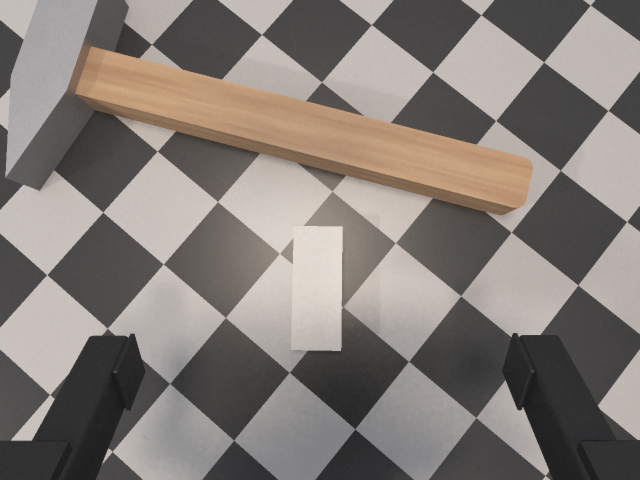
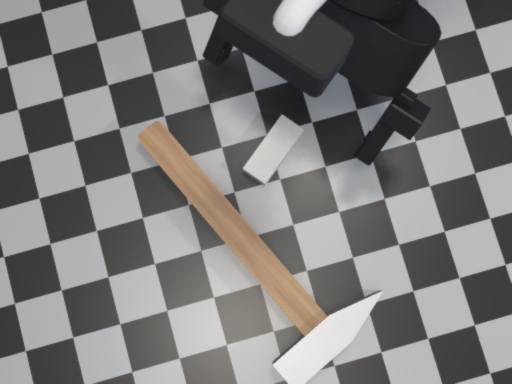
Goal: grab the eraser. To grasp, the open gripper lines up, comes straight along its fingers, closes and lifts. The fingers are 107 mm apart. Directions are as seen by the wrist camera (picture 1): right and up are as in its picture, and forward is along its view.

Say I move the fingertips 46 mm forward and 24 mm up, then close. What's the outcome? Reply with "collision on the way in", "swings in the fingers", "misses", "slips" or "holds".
misses
